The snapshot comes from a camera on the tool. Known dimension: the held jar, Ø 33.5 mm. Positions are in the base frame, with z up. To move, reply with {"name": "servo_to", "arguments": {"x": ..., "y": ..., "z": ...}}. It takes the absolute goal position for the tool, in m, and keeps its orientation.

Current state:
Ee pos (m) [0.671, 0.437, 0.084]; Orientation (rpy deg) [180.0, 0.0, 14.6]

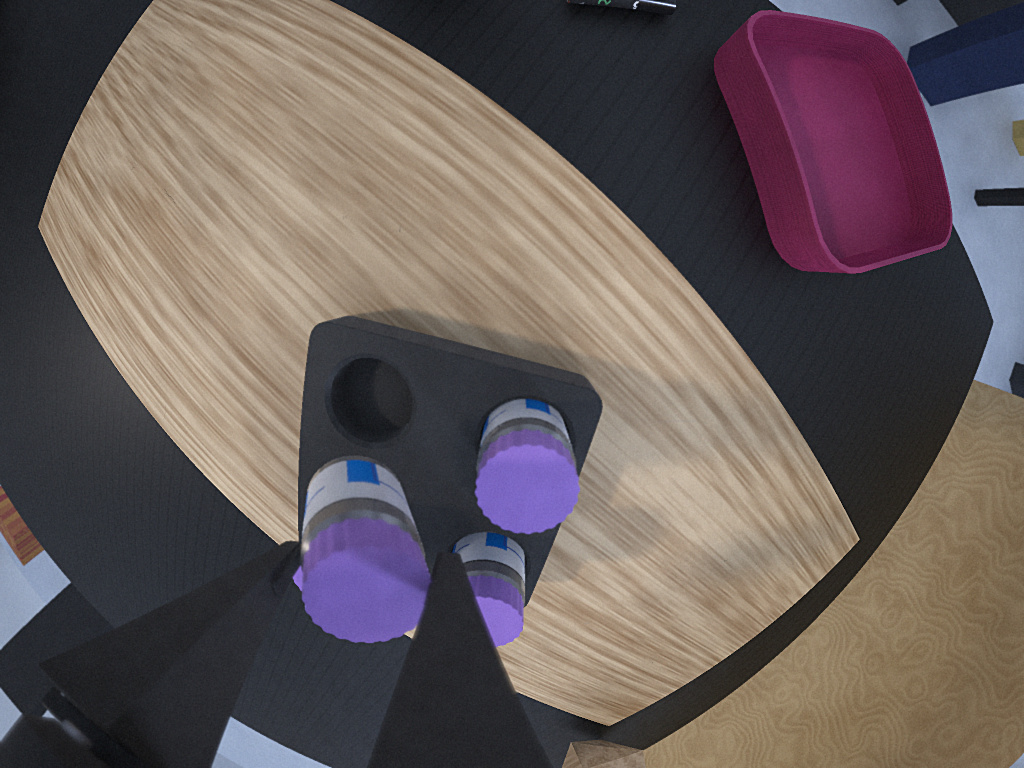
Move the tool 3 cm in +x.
{"name": "servo_to", "arguments": {"x": 0.701, "y": 0.437, "z": 0.084}}

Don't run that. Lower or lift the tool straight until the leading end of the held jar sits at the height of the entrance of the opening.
{"name": "servo_to", "arguments": {"x": 0.671, "y": 0.437, "z": 0.052}}
